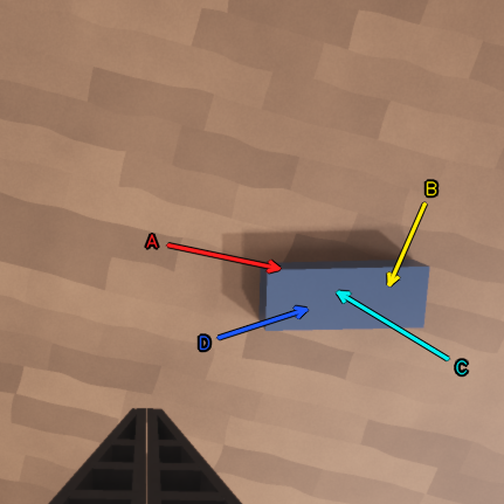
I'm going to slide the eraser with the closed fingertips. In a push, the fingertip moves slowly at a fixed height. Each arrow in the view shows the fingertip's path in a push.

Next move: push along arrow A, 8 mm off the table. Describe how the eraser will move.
It slides along with almost no turn.
